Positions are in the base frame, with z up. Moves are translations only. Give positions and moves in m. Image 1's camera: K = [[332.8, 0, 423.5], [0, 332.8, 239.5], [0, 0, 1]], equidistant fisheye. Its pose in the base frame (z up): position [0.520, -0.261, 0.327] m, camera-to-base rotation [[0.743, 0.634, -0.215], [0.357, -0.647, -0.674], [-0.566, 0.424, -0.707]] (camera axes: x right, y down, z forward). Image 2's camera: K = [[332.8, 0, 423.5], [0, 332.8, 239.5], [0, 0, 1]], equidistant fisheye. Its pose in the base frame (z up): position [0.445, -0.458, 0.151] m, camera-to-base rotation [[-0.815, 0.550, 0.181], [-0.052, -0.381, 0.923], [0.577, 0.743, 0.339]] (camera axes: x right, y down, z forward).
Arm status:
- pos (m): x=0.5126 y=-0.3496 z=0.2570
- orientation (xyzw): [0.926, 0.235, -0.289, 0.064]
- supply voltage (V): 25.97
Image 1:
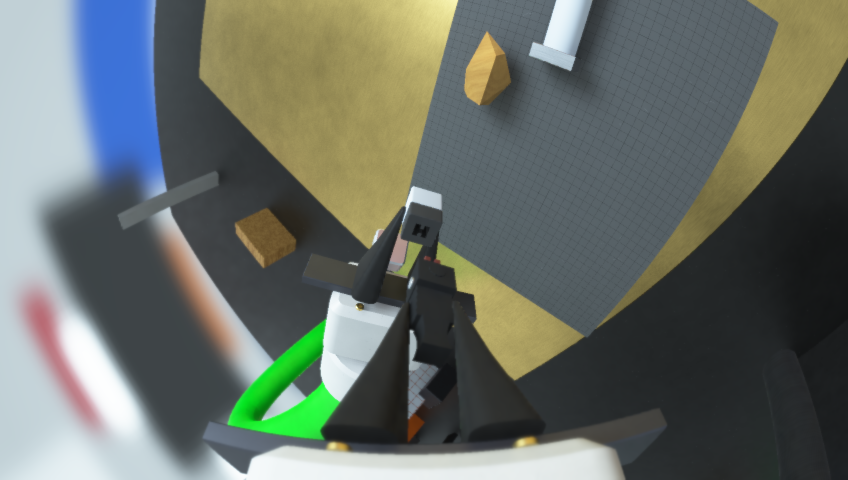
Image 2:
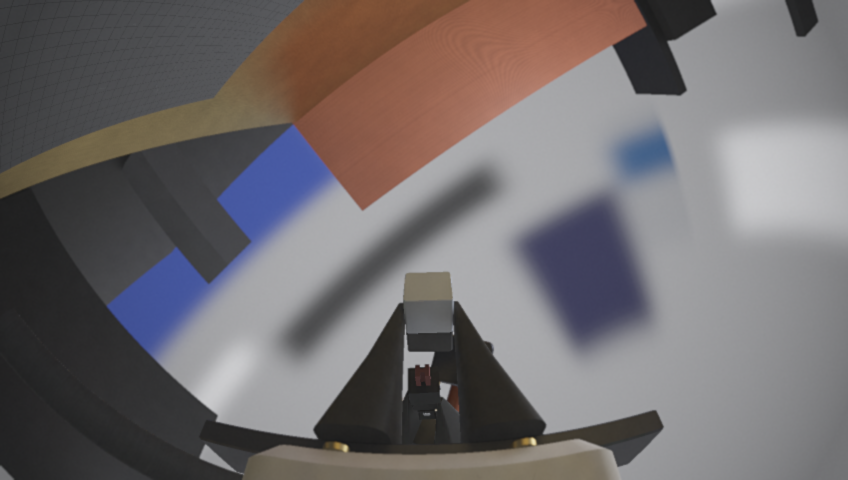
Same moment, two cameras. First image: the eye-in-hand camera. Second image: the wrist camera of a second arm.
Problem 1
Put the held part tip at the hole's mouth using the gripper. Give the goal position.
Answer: x=0.4970 y=-0.3555 z=0.2395
